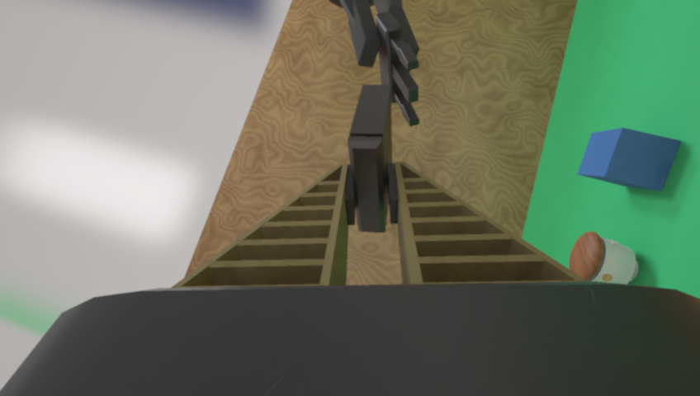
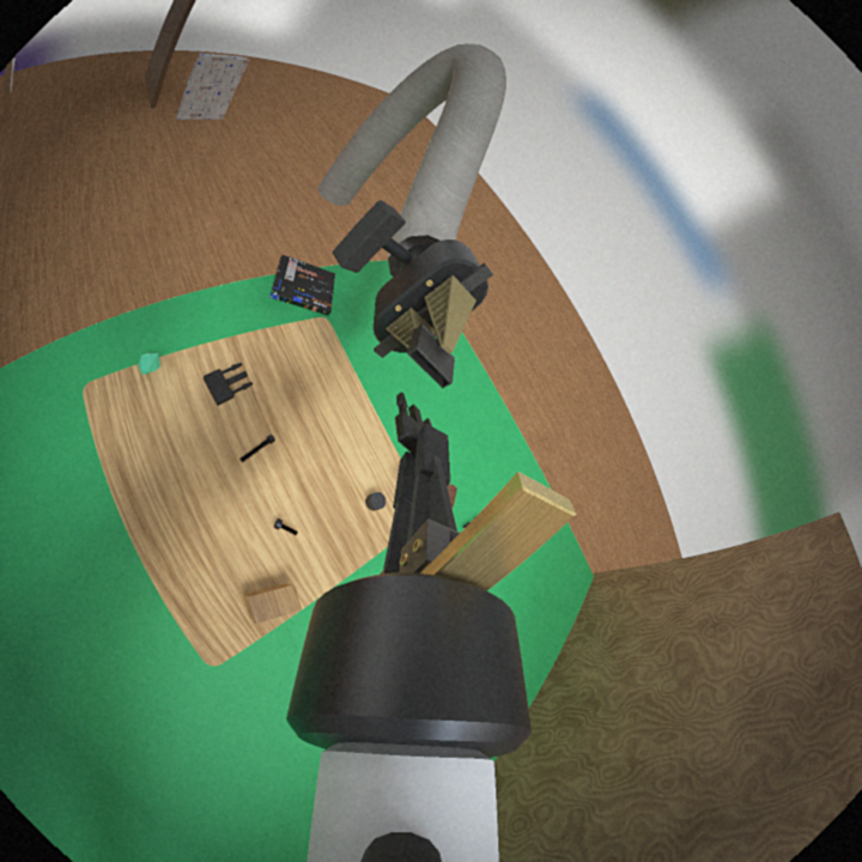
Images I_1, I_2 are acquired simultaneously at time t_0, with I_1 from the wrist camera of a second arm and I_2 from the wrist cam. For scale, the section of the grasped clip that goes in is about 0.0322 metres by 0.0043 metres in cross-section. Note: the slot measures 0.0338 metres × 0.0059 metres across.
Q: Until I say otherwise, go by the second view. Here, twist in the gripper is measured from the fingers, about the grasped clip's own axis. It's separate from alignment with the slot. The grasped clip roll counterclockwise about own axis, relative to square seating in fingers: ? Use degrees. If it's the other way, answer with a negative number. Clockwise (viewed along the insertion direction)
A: -21
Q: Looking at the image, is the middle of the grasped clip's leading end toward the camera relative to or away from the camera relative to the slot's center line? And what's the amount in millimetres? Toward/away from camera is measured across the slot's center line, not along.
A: 10 mm away
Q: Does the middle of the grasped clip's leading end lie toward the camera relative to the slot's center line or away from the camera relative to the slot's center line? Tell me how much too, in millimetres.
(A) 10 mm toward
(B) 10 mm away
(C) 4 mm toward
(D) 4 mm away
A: B
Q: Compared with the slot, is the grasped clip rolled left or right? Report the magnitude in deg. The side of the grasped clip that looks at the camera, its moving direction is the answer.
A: 3° right
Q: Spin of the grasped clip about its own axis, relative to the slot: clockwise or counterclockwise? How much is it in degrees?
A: 3° clockwise
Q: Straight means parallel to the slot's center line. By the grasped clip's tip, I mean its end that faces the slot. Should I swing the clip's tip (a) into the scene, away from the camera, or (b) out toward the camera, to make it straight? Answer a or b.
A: b
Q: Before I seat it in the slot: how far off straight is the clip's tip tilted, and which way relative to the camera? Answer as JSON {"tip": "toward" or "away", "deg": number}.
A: {"tip": "away", "deg": 15}
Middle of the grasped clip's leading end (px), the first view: [413, 95]
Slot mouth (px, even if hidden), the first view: [379, 132]
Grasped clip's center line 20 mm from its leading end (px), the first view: [400, 73]
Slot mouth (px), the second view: [430, 369]
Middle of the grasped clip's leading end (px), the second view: [413, 408]
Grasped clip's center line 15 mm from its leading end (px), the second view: [416, 422]
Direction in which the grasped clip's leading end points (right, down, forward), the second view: [-0.16, -0.58, 0.80]
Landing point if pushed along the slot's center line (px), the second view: [419, 378]
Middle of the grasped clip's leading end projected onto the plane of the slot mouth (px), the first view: [410, 138]
